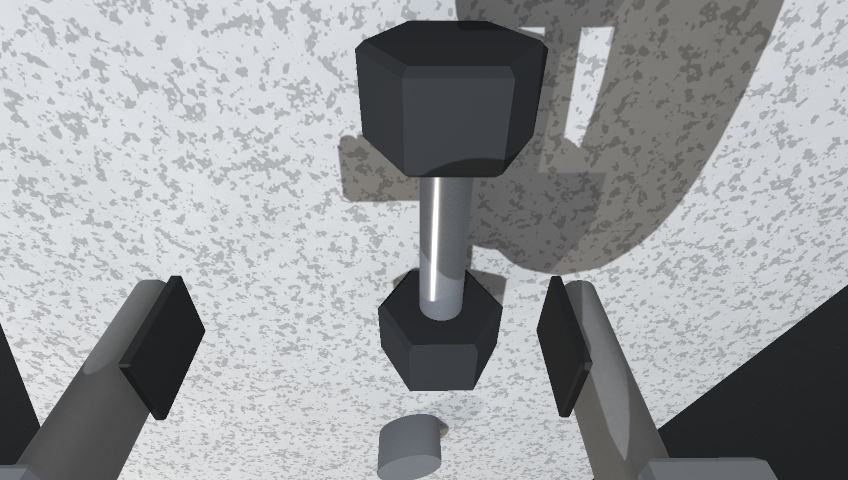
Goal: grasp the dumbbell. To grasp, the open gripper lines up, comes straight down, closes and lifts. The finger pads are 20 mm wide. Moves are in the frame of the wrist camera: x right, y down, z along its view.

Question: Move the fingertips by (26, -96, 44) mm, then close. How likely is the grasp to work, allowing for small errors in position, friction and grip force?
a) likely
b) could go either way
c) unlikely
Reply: c
